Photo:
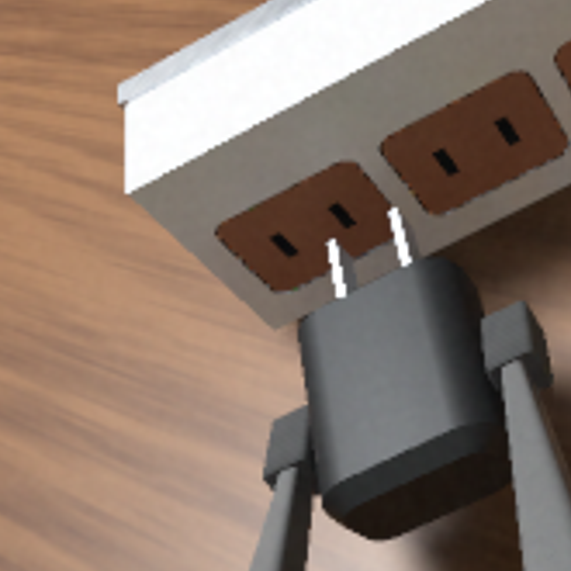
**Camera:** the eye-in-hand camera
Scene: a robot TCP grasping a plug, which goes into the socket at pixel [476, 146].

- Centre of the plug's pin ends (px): (370, 233)
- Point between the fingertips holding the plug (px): (406, 378)
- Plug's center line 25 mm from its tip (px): (393, 340)
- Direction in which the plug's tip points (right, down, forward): [-0.20, -0.68, 0.71]
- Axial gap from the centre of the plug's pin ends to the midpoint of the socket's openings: 9.0 mm
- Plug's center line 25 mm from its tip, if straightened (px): (393, 340)
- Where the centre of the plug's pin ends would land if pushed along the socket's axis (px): (362, 199)

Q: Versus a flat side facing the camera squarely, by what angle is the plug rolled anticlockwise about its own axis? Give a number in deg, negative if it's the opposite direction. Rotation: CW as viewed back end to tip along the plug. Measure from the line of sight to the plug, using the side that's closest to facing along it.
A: +21

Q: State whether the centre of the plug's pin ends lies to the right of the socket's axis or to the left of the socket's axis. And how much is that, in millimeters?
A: 22.9 mm left

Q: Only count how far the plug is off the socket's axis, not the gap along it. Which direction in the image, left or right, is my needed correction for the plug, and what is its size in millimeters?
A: Right, 22.9 mm

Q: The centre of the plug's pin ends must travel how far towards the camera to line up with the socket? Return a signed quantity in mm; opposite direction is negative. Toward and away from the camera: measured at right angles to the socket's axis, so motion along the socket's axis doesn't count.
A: +5.0
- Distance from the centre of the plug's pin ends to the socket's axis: 23.4 mm
